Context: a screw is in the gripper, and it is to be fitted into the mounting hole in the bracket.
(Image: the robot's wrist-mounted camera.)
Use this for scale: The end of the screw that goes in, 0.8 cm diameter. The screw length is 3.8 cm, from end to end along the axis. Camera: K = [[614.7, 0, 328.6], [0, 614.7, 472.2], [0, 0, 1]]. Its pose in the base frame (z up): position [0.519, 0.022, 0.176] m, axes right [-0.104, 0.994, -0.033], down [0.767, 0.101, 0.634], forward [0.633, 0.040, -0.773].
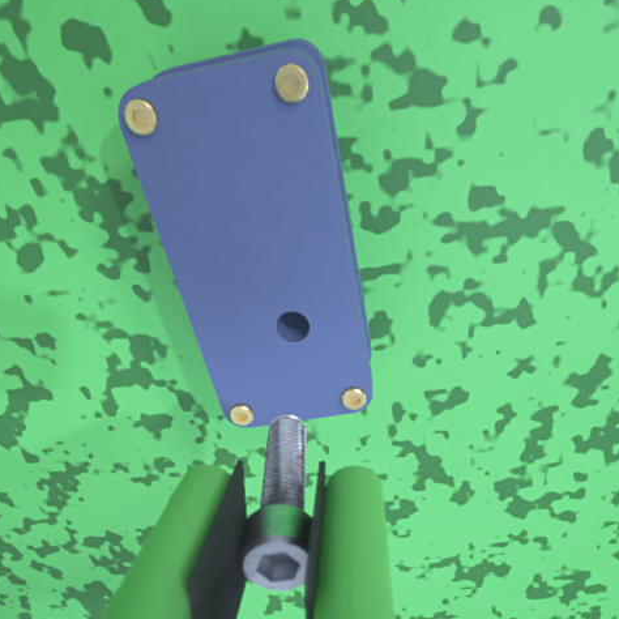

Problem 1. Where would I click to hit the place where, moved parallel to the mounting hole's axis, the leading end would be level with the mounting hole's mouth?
(302, 331)
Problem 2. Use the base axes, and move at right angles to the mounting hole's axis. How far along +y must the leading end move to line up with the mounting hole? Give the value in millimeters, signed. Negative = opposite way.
-2
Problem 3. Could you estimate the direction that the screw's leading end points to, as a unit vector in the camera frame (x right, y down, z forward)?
[-0.02, -0.61, 0.79]
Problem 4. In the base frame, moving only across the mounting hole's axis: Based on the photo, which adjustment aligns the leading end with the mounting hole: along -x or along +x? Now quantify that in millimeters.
-x, 1 mm
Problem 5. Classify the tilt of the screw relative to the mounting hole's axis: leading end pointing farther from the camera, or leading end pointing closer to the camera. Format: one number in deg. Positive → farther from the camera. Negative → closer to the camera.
2.1
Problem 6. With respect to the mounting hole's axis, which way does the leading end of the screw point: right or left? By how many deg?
Left, 2.5°
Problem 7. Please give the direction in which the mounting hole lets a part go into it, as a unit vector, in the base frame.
[0.00, 0.00, -1.00]
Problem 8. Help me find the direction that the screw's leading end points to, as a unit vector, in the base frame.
[0.03, -0.05, -1.00]
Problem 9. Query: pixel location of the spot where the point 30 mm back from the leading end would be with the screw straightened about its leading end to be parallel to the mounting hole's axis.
(272, 534)
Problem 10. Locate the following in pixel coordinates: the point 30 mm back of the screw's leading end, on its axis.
(280, 530)
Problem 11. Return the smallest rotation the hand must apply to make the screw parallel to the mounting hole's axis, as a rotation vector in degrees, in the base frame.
[3, 2, 0]
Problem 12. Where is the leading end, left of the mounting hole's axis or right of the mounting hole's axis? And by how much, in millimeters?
Right, 3 mm
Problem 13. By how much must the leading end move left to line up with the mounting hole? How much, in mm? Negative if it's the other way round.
3
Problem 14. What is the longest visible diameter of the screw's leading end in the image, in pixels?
38 px
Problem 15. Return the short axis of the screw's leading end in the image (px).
31 px
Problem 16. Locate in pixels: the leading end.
(287, 430)
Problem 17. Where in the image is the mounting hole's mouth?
(292, 327)
